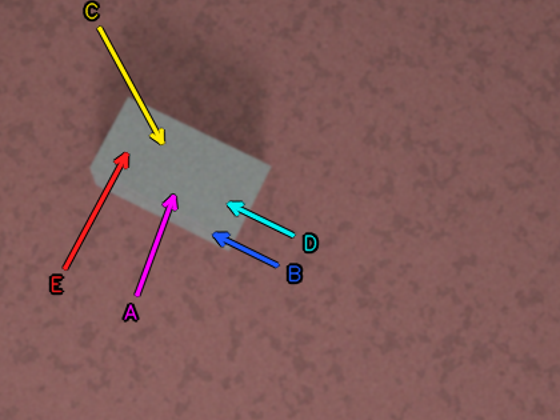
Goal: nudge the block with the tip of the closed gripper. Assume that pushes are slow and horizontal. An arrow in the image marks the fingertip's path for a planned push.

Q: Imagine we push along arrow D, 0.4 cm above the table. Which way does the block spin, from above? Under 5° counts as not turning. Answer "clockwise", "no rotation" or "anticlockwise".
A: no rotation
